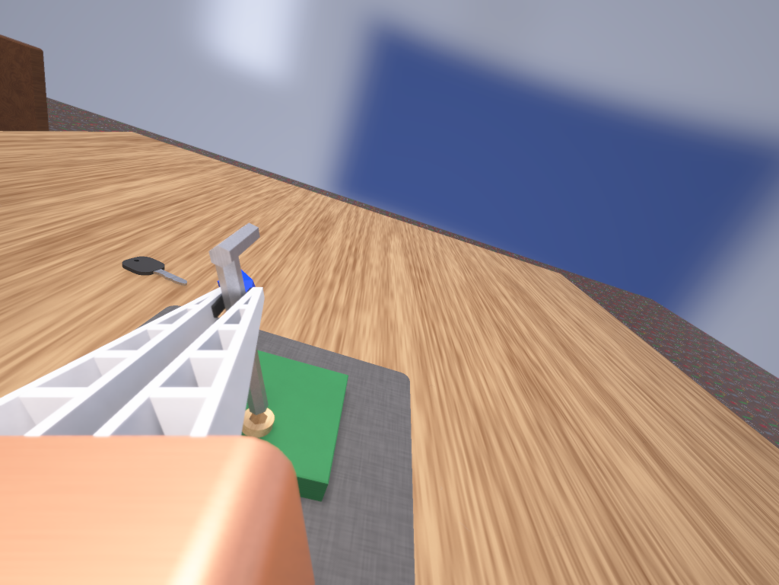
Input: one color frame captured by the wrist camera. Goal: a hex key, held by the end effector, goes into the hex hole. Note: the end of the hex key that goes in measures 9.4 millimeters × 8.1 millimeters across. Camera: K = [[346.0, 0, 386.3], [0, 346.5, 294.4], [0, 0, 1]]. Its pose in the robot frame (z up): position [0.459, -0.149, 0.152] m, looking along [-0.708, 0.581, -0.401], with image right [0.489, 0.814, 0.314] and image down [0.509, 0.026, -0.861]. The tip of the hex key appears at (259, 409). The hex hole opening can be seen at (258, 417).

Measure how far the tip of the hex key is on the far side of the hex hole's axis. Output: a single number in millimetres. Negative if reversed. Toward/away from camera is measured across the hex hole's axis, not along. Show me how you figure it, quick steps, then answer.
Bottom at (259, 409), hex hole at (258, 417)
Gap along the axis ≈ 10.0 mm
Pushed straight in, it lands at (256, 422)
Its miss has a component of 5.5 px closer to the camera
Scale that way ≈ 1.5 px/mm
Offset = 5.5 / 1.5 = 3.7 mm
Answer: -3.7
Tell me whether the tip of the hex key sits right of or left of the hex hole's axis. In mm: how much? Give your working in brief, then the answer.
Bottom at (259, 409), hex hole at (258, 417)
Gap along the axis ≈ 10.0 mm
Pushed straight in, it lands at (256, 422)
Its miss has a component of 1.1 px left
Scale that way ≈ 1.97 px/mm
Offset = 1.1 / 1.97 = 0.6 mm
Answer: Left, 0.6 mm
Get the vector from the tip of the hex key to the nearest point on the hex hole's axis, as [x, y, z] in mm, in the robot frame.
[-3.2, 1.9, 0.0]
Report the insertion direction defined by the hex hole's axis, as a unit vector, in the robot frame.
[0.00, 0.00, -1.00]
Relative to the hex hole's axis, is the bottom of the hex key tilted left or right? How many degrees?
Right, 18 deg
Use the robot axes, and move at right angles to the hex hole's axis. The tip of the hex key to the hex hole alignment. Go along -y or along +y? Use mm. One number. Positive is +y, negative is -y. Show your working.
Move right ≈ 0.6 mm, along [0.38, 0.93, 0.00]
Move farther from the camera ≈ 3.7 mm, along [-0.93, 0.38, 0.00]
y: 0.6 × 0.93 + 3.7 × 0.38 = 2.0 mm
Answer: +2.0
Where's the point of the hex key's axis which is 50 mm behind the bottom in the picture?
(241, 325)
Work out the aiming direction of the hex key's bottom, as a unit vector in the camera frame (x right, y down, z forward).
[0.00, 0.90, 0.44]
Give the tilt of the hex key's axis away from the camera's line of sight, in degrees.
48 deg
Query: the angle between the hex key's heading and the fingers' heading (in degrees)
90 deg
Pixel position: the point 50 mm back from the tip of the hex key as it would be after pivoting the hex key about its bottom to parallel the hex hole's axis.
(277, 329)
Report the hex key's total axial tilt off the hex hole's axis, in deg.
18 deg
